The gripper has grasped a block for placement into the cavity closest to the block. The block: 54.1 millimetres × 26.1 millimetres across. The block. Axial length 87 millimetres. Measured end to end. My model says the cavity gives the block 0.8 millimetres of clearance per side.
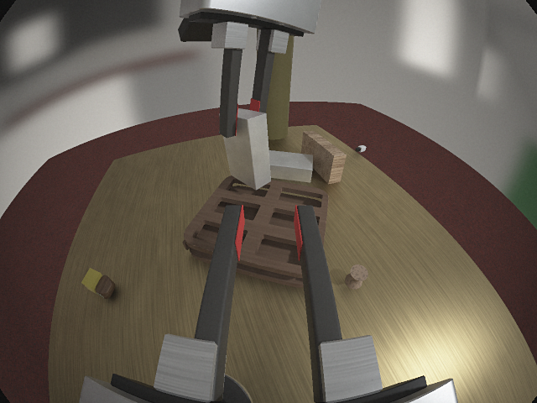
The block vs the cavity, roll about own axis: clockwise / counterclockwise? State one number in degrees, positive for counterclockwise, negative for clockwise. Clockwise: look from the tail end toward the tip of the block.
-30
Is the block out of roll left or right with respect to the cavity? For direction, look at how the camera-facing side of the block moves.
left
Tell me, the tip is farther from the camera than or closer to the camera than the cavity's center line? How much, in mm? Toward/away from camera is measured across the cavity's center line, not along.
Unclear from this view: probably between 7.0 mm closer and 3.0 mm farther. A closer look or another angle would help.
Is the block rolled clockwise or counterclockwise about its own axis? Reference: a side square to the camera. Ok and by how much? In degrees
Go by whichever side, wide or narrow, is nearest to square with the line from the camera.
35° counterclockwise
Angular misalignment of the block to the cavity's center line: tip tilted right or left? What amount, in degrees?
4° right
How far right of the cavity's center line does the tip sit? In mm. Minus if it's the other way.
3.2
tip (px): (250, 177)
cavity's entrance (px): (248, 187)
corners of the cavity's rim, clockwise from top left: (233, 178), (270, 185), (264, 197), (225, 189)
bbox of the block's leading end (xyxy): [230, 167, 271, 190]
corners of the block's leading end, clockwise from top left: (230, 174), (245, 167), (271, 181), (255, 190)
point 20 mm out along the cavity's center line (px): (247, 174)
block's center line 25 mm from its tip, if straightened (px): (249, 160)
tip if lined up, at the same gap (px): (247, 177)
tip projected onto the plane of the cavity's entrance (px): (250, 187)
